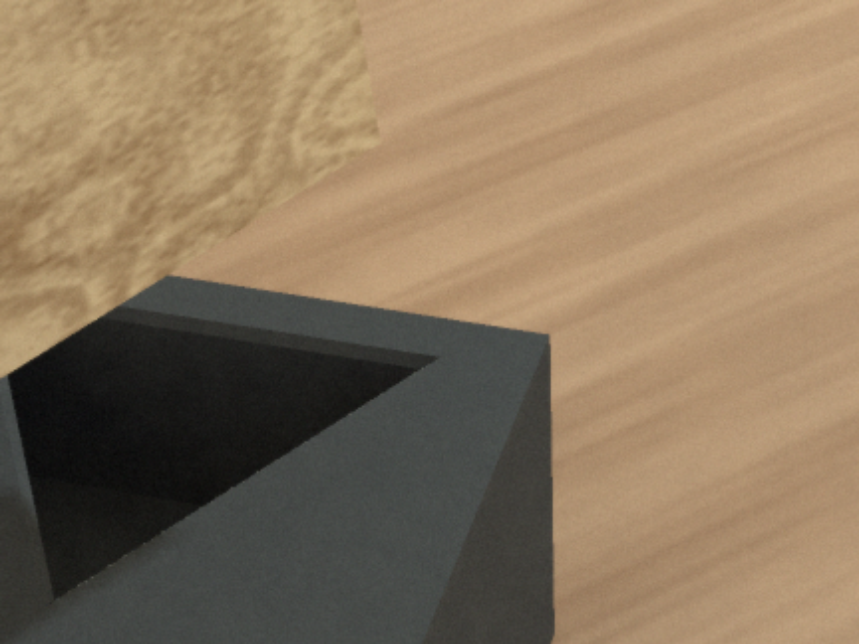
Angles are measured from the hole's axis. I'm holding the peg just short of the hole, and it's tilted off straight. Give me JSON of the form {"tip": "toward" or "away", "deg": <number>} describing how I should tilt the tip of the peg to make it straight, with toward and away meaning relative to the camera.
{"tip": "away", "deg": 3}
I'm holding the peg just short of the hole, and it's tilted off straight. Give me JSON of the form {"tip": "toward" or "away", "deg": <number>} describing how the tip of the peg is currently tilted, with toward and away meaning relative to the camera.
{"tip": "toward", "deg": 3}
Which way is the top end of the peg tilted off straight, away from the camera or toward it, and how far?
Away from the camera, 3 degrees
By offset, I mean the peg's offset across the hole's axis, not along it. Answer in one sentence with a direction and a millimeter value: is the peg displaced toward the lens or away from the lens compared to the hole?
It is displaced 3.4 mm toward the lens.
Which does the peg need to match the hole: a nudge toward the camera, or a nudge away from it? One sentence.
It needs a nudge away from the camera.
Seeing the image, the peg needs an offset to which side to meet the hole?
The right
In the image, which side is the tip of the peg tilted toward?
Right
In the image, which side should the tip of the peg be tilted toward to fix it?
Left
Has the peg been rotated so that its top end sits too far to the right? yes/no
no
